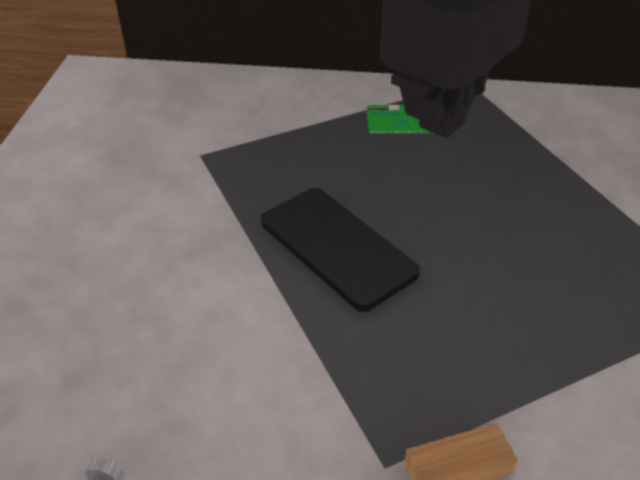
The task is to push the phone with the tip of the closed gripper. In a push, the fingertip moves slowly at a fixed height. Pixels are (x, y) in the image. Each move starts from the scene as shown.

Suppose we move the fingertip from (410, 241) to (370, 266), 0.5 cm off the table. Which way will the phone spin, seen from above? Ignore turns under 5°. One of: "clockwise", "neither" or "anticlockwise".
clockwise

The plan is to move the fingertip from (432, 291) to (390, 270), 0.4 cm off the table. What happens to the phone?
It slides along with almost no turn.

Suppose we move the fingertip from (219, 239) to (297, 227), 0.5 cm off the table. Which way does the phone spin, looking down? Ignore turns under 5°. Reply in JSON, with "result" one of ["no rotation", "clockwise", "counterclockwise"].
{"result": "clockwise"}

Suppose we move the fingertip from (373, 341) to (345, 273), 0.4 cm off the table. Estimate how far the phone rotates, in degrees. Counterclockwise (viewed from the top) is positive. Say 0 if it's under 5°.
0

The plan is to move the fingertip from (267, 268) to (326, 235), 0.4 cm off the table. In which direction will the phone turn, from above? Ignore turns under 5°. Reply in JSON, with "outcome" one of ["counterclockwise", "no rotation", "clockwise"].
{"outcome": "clockwise"}

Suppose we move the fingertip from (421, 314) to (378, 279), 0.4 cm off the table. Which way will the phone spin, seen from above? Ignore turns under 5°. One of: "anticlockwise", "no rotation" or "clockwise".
no rotation
